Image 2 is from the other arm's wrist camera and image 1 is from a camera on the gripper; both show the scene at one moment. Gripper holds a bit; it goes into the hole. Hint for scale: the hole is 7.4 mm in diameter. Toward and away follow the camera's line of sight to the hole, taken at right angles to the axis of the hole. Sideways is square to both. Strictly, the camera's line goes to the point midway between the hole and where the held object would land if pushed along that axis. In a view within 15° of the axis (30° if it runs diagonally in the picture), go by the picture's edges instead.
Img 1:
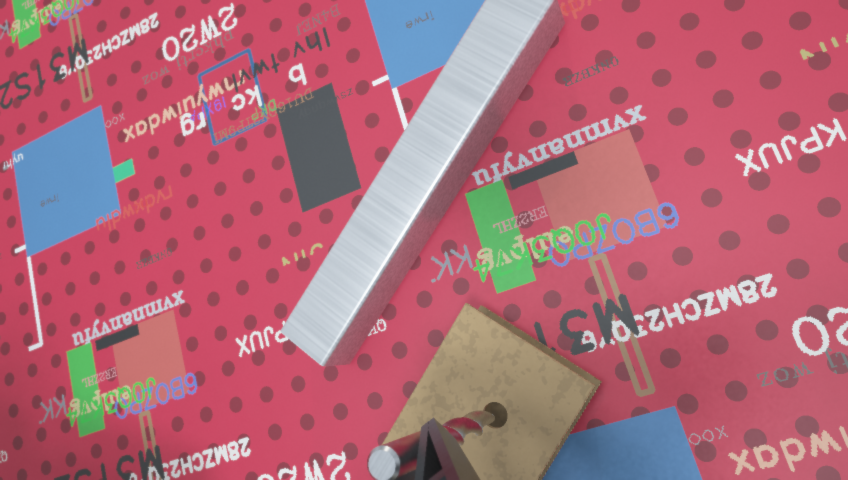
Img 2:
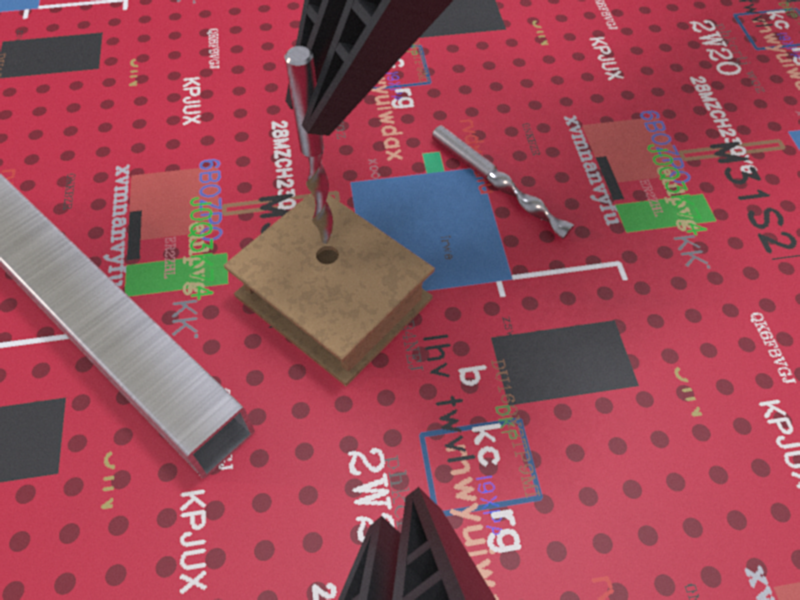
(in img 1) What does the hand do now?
It's lined up and straight, so slide it straight in.
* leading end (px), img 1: (484, 420)
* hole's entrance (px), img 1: (494, 415)
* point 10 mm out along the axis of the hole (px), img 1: (485, 419)
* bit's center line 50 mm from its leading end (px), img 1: (418, 449)
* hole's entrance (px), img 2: (327, 255)
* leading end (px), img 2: (324, 235)
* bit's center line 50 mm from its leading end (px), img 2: (307, 113)
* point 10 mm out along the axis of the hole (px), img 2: (324, 236)
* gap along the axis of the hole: 11 mm
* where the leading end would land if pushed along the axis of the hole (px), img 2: (327, 255)
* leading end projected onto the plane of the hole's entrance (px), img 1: (494, 415)
